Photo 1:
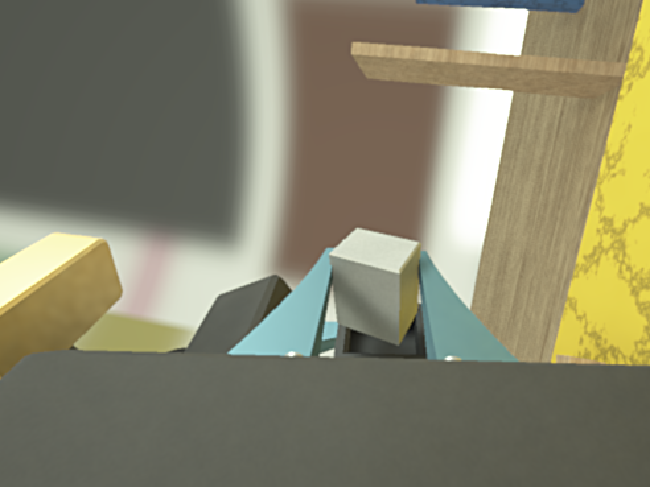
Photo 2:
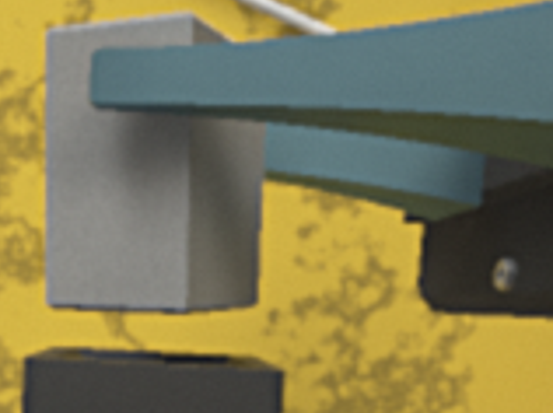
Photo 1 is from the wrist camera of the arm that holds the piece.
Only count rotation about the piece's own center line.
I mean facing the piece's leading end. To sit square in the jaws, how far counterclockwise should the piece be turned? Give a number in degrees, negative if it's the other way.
-25

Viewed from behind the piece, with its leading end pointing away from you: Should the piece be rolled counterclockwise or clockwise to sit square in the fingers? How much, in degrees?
25° counterclockwise

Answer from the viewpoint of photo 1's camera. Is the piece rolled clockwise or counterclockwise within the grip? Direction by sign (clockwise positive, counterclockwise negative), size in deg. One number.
25

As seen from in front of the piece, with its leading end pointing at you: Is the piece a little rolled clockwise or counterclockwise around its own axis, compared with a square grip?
Counterclockwise
